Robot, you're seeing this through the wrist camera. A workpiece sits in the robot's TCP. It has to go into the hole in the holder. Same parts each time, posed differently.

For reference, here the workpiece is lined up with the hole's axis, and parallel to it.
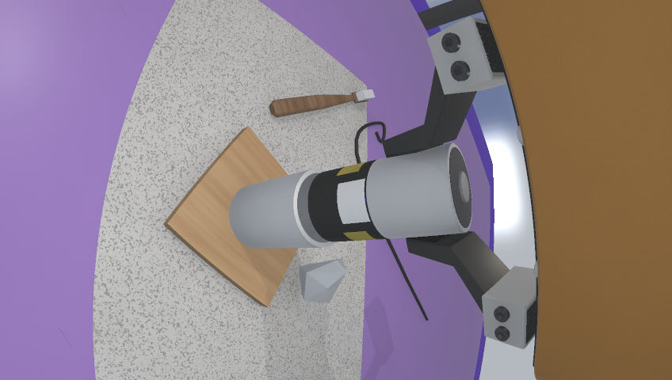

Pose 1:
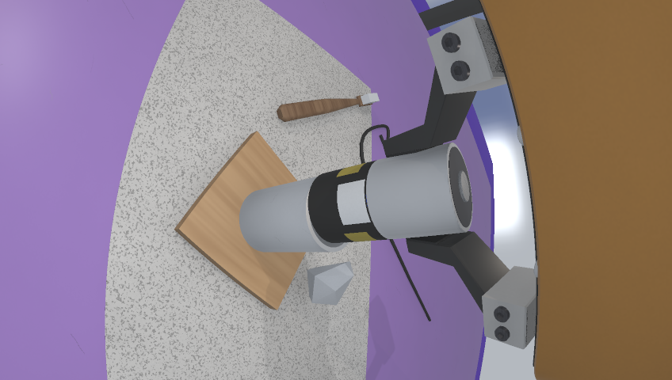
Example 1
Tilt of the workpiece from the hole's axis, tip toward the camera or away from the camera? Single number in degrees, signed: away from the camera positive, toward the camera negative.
0

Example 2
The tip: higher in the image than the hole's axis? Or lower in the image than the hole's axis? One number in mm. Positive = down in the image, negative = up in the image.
-2.5

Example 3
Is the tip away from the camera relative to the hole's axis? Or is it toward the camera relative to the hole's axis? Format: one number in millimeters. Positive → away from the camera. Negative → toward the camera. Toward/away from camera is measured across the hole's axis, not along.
-5.1

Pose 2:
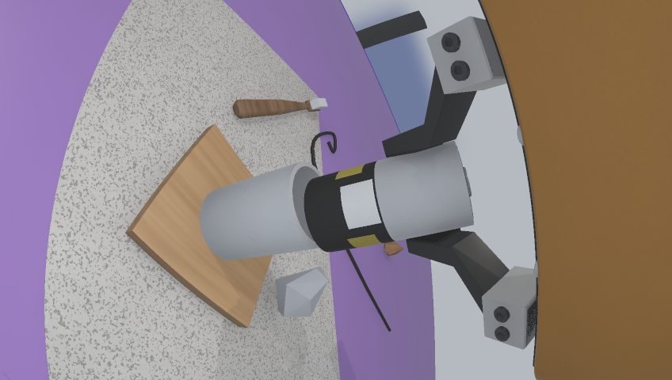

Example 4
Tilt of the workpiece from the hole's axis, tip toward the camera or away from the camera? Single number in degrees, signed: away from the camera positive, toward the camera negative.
0

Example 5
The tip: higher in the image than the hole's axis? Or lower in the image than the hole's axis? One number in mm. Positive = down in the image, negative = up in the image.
5.5

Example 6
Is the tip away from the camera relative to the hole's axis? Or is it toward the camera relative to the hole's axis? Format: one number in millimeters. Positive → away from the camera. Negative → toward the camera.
2.5
